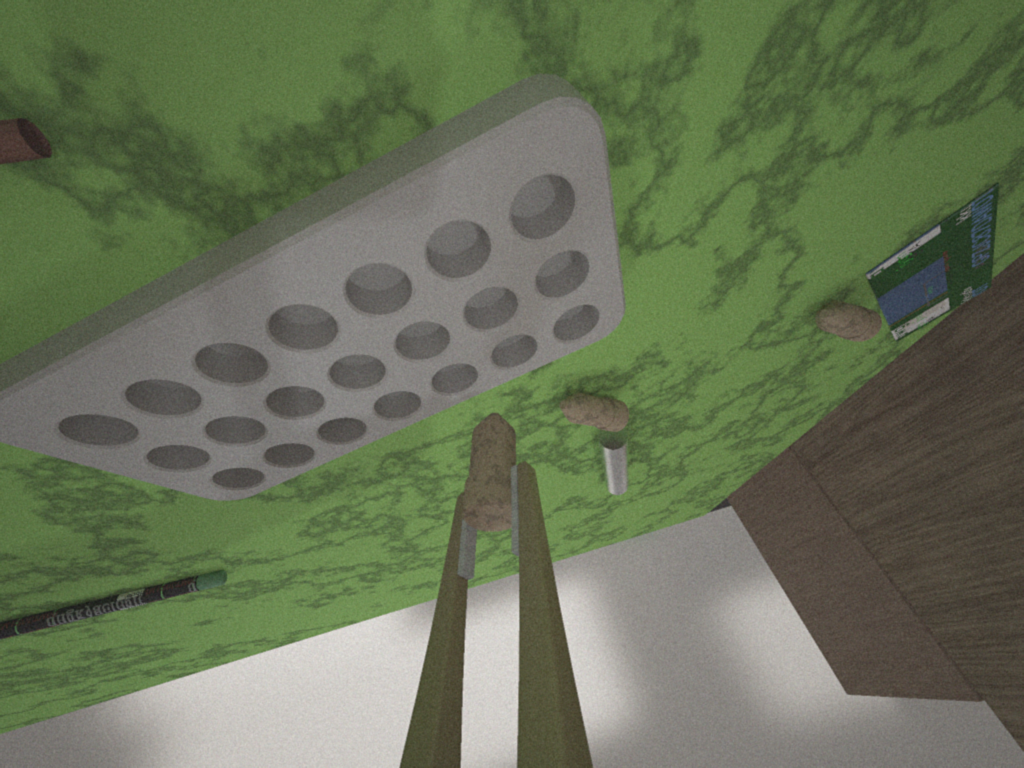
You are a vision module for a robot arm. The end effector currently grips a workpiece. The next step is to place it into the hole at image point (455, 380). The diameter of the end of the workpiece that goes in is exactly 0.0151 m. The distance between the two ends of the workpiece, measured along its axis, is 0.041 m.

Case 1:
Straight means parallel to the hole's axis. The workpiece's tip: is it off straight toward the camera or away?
Away, by 14.9°.

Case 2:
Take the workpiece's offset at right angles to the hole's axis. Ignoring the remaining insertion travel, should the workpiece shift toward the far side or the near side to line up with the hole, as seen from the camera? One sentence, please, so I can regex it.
It should shift toward the near side.

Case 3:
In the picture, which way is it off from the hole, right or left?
right

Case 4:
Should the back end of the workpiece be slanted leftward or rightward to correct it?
It should be slanted rightward.
